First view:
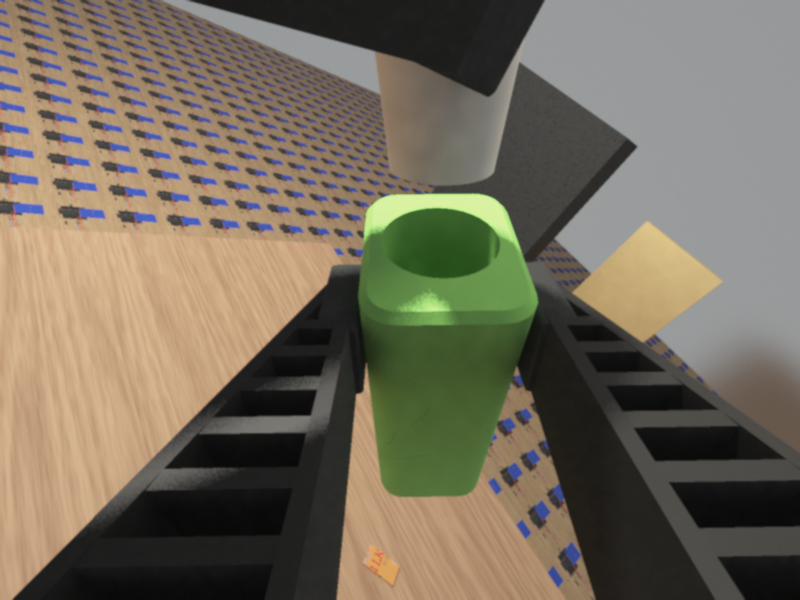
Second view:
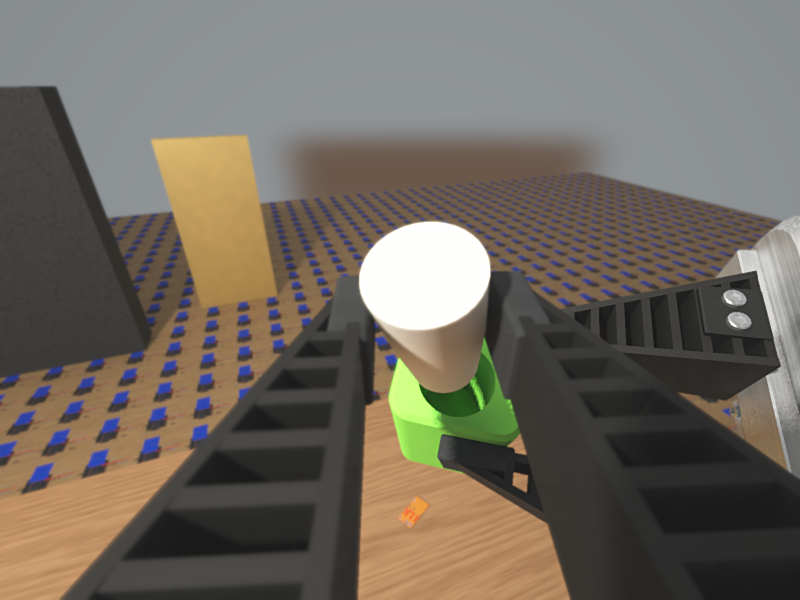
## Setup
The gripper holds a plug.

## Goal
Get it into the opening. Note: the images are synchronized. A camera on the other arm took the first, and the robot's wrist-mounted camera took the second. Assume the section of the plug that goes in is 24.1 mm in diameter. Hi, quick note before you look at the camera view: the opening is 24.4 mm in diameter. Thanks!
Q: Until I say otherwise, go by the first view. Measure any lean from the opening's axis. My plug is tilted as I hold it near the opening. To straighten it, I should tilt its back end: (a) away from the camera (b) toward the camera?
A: b
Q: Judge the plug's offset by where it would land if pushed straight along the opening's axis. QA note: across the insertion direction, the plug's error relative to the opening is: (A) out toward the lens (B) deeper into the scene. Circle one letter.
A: B
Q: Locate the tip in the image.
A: [441, 167]
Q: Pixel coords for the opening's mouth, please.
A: [440, 239]
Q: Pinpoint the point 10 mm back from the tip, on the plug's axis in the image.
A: [444, 109]
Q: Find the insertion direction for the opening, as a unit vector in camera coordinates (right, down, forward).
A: [0.00, 0.71, 0.71]
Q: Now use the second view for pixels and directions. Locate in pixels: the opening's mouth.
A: [456, 378]
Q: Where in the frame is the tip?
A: [443, 359]
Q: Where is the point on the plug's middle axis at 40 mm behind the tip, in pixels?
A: [425, 280]
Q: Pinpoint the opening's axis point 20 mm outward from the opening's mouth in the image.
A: [462, 353]
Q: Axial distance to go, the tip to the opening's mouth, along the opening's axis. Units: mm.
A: 13 mm
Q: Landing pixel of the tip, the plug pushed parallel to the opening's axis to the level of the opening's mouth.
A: [441, 375]
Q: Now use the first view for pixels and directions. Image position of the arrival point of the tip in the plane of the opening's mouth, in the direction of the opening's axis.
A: [437, 226]
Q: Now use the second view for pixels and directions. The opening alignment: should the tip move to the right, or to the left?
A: right
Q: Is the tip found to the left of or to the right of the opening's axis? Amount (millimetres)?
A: left, 5 mm
